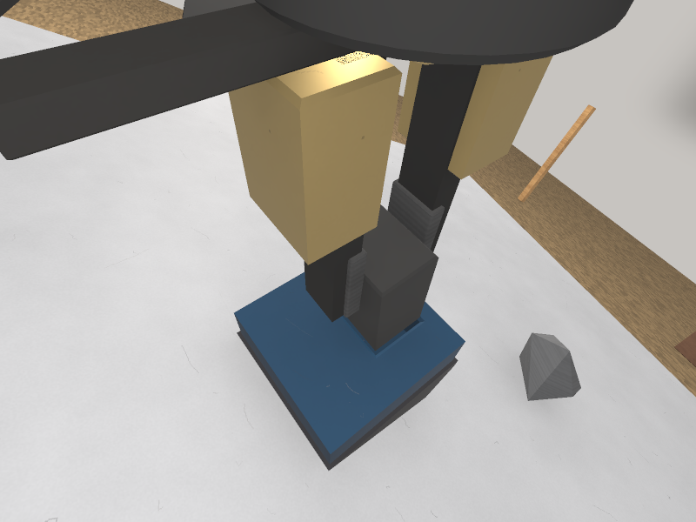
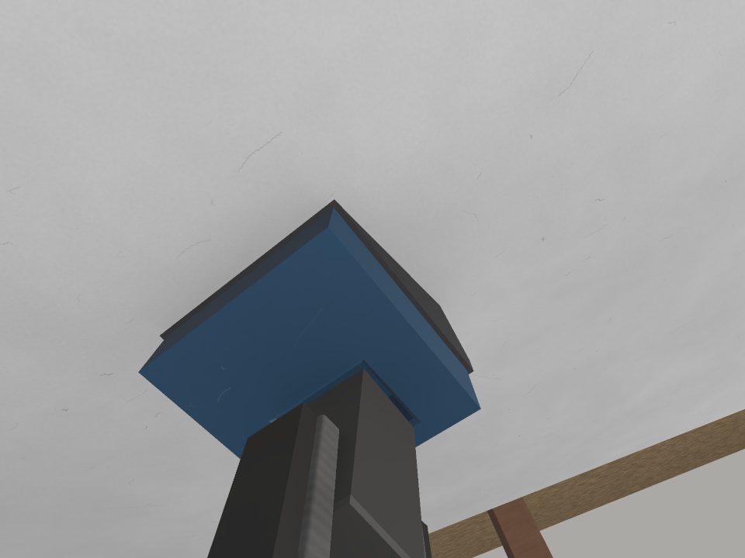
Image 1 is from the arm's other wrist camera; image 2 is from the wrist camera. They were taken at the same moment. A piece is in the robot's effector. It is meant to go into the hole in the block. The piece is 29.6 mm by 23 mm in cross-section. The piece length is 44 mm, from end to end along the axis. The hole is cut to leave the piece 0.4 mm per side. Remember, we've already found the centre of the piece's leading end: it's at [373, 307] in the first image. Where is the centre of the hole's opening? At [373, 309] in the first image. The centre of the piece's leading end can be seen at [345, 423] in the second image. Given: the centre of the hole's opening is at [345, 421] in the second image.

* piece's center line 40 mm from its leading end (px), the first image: [378, 250]
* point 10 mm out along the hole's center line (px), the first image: [376, 296]
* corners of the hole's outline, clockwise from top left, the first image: [328, 298], [372, 271], [420, 320], [376, 353]
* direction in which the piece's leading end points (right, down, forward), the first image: [0.01, 0.56, 0.83]
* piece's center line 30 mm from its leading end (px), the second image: [333, 512]
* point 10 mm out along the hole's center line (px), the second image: [343, 447]
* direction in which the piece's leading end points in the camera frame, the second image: [0.03, -0.33, 0.94]
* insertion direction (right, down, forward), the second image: [-0.01, -0.39, 0.92]
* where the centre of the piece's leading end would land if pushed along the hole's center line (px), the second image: [346, 421]
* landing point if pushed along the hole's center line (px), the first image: [373, 308]
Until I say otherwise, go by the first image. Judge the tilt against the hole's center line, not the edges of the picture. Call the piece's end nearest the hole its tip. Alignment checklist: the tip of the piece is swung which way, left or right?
right
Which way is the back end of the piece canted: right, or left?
It's canted left.
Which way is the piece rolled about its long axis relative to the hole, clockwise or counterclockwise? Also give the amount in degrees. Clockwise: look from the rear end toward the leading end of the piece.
clockwise, 1°
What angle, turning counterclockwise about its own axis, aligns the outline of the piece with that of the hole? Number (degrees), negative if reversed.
1
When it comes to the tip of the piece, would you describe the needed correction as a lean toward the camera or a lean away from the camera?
Toward
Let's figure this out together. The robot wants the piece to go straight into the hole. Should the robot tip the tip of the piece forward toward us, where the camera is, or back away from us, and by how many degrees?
Forward toward us, 4 degrees.
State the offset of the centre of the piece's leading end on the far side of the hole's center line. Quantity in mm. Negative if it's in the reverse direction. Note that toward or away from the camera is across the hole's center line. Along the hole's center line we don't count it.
0
